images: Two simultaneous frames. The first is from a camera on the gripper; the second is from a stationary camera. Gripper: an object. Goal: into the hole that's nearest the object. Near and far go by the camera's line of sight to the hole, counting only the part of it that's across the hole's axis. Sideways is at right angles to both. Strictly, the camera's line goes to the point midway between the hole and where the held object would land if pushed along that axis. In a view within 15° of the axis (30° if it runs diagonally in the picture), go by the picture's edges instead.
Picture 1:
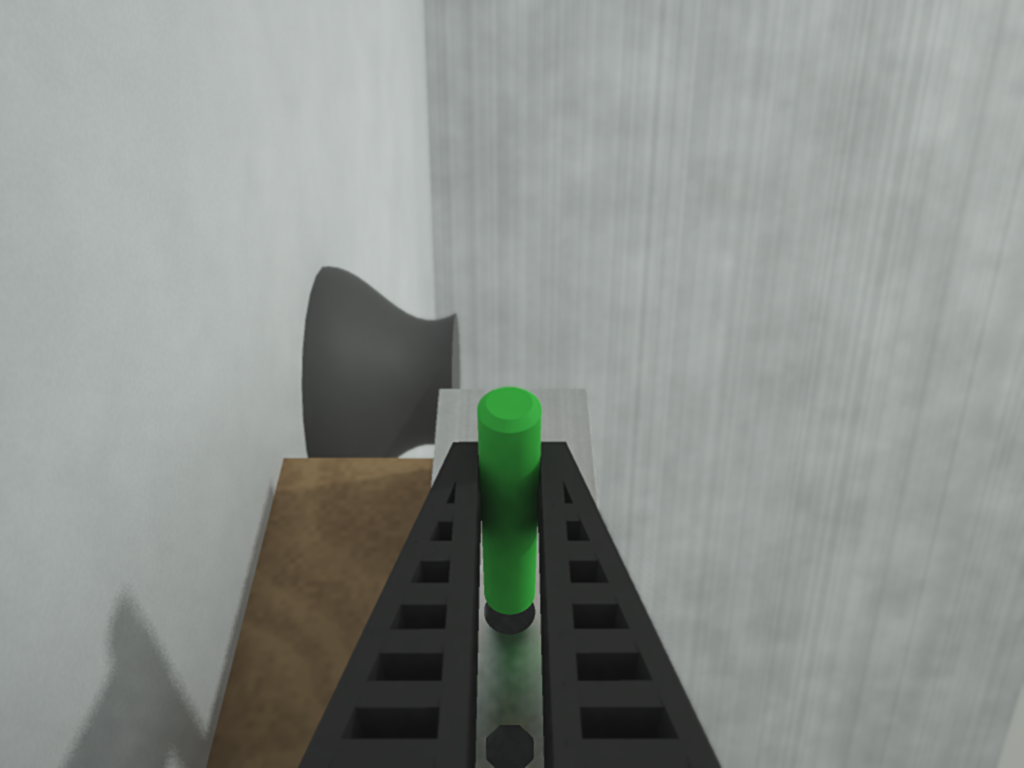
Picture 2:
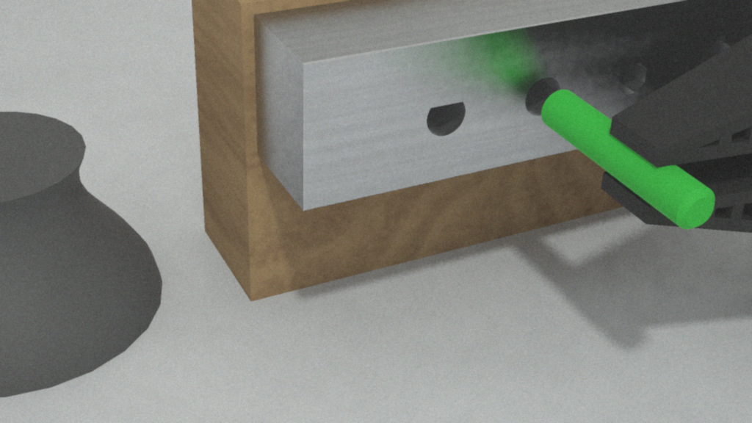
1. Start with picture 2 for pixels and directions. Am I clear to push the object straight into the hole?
Yes. It's lined up and straight, so guide it straight in.
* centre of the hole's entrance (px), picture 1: [509, 611]
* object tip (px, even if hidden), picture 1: [509, 595]
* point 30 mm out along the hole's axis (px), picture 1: [509, 513]
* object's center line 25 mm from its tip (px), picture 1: [509, 512]
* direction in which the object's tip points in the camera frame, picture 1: [0.00, 0.72, 0.69]
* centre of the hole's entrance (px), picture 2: [542, 96]
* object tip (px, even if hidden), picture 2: [555, 105]
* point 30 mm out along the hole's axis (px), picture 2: [620, 153]
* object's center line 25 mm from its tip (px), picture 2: [621, 154]
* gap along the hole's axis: 5.2 mm
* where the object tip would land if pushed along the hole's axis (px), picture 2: [542, 96]
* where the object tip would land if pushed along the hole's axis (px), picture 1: [509, 610]

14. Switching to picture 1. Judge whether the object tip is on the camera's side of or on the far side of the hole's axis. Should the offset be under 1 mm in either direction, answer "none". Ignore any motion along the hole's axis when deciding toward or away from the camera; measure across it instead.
none

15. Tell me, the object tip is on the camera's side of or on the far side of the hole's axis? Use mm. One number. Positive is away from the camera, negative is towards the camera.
0.1
